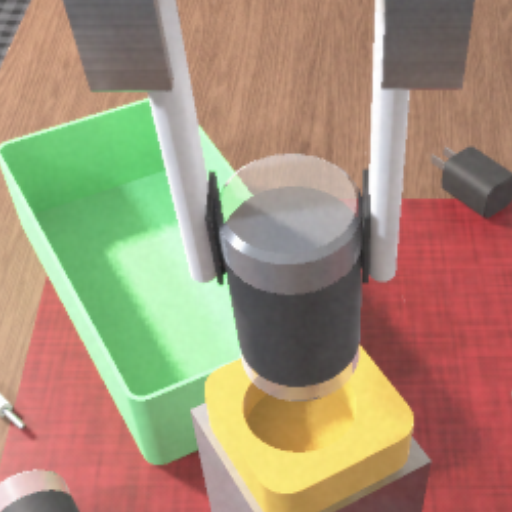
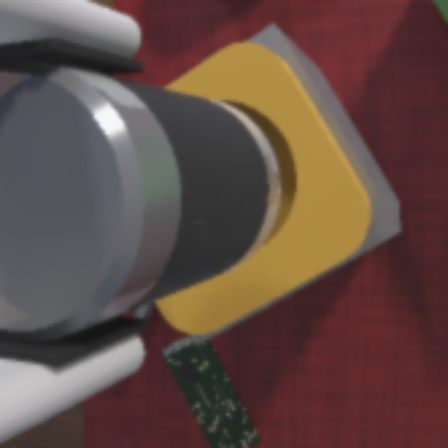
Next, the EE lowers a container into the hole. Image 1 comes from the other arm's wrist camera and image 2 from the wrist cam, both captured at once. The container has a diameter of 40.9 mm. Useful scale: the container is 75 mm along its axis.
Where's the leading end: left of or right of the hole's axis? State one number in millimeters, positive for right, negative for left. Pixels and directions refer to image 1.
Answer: +1

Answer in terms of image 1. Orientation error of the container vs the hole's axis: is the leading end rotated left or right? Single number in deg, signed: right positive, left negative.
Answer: +1

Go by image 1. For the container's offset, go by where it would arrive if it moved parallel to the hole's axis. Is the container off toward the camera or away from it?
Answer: away

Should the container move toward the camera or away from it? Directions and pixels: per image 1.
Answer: toward
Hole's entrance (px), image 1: (299, 404)
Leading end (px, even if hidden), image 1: (300, 354)
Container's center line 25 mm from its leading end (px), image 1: (297, 310)
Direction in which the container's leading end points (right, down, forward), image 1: [0.00, 0.51, 0.86]
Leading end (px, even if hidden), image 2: (196, 188)
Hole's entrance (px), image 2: (217, 179)
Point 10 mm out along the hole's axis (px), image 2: (208, 181)
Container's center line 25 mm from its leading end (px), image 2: (151, 191)
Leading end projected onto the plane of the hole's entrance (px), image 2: (223, 183)
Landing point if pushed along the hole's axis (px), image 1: (302, 401)

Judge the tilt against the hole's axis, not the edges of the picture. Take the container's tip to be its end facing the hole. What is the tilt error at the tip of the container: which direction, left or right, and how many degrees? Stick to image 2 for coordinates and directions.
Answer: Right, 6°
